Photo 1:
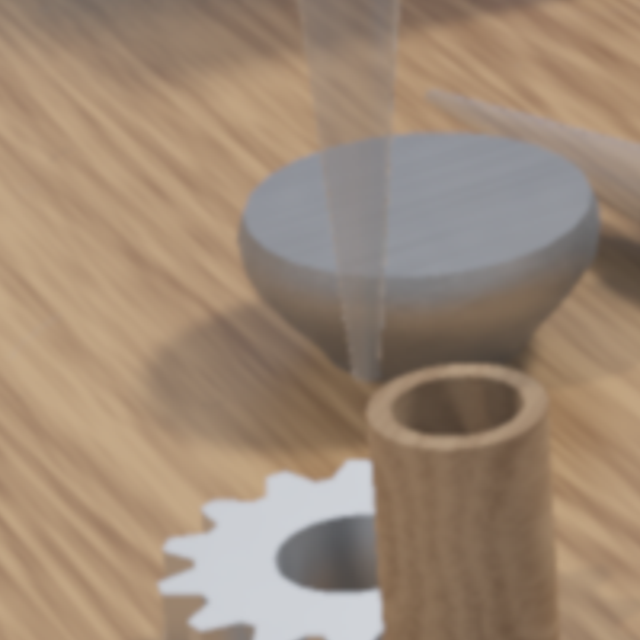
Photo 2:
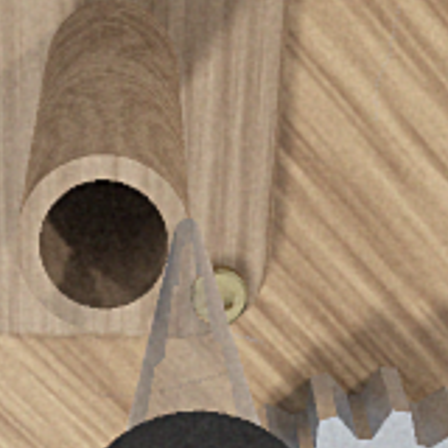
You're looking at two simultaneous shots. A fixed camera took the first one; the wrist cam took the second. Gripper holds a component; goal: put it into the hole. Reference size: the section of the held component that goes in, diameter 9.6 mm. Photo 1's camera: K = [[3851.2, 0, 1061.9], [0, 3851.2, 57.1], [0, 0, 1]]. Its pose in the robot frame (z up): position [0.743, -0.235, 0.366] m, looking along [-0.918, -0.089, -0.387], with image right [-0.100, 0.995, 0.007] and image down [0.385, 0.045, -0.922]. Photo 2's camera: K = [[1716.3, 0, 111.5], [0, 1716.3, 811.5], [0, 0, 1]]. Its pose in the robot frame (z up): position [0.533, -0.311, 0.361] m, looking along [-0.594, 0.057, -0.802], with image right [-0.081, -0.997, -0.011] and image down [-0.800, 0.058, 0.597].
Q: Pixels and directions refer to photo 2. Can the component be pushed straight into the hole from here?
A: Not yet. Move the component 6.4 mm to the left and 2.0 mm away from the viewer. Then push it straight in.
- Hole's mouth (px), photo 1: (457, 405)
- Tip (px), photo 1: (366, 376)
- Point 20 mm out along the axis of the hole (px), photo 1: (443, 166)
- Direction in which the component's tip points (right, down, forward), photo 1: [-0.03, 0.93, 0.37]
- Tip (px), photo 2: (187, 230)
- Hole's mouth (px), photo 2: (103, 245)
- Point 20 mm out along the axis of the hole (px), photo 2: (99, 343)
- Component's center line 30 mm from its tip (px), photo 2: (192, 400)
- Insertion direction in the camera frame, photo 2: [0.01, -0.60, 0.80]
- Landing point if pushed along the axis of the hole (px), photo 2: (186, 218)
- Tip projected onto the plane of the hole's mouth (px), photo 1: (368, 411)

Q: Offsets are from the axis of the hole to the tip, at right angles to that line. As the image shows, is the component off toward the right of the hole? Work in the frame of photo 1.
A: No

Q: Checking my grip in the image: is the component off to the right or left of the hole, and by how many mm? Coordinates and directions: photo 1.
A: Left, 6.7 mm
